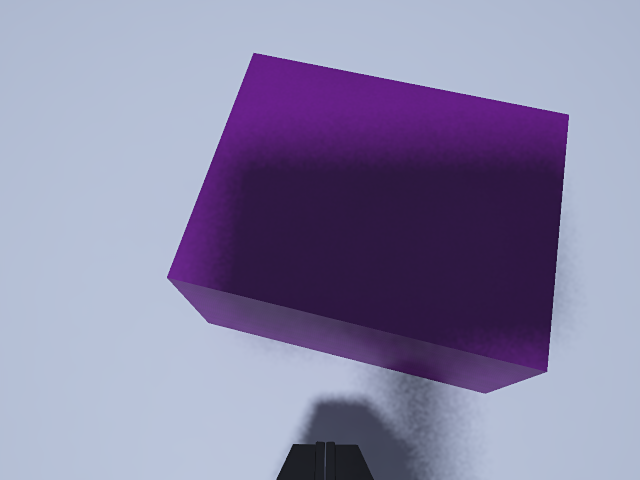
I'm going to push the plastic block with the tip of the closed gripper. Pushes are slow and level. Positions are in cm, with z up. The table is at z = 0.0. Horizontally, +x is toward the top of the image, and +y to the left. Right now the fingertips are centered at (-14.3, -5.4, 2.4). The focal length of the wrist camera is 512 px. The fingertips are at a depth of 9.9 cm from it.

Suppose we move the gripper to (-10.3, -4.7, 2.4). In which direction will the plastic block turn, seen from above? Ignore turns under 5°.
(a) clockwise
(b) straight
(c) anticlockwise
a

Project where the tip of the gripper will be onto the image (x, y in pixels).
(294, 266)
